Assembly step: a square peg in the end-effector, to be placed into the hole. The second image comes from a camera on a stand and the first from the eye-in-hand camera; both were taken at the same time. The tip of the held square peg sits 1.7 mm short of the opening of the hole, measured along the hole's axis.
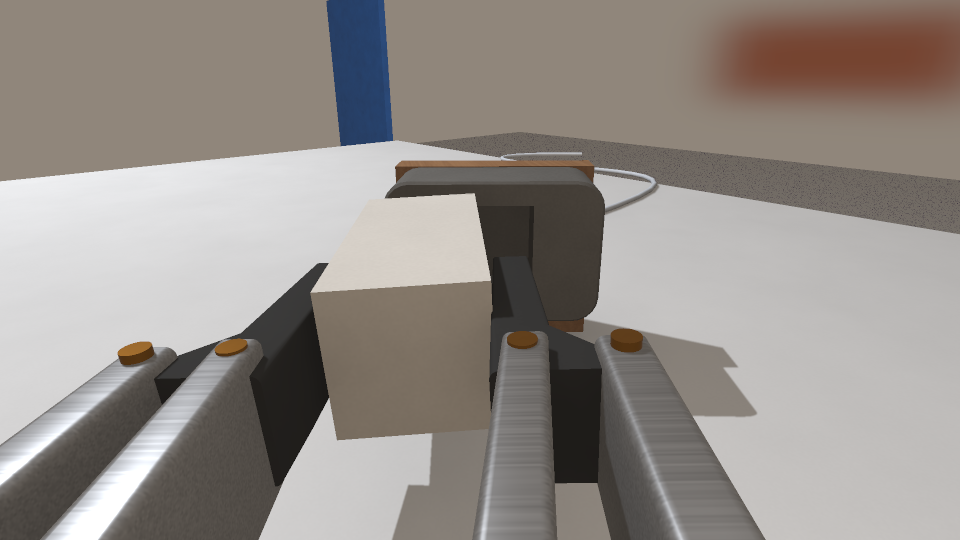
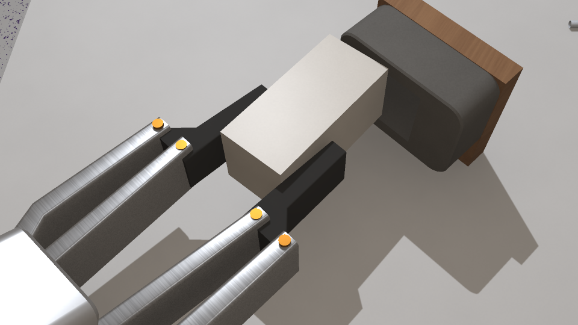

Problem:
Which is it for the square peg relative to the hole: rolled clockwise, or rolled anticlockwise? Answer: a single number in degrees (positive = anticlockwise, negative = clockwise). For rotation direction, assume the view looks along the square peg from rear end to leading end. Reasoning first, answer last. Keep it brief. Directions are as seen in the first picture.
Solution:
Across its leading end, its midline runs from [375, 249] to [477, 242]
Matched to the hole, that would run from [375, 247] to [477, 244]
So it's rolled about 2° anticlockwise
Answer: +2
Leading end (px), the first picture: [426, 246]
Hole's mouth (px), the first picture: [481, 255]
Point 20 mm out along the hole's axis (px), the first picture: [479, 279]
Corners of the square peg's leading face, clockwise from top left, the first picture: [369, 199], [474, 193], [479, 289], [381, 296]
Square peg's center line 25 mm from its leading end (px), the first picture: [422, 276]
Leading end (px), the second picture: [356, 75]
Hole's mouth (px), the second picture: [386, 100]
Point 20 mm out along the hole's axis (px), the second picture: [355, 125]
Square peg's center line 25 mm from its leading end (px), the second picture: [320, 109]
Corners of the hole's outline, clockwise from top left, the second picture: [363, 56], [420, 98], [408, 141], [356, 101]
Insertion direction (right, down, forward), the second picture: [0.72, -0.59, 0.37]
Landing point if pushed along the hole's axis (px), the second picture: [358, 73]
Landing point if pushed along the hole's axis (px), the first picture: [427, 244]
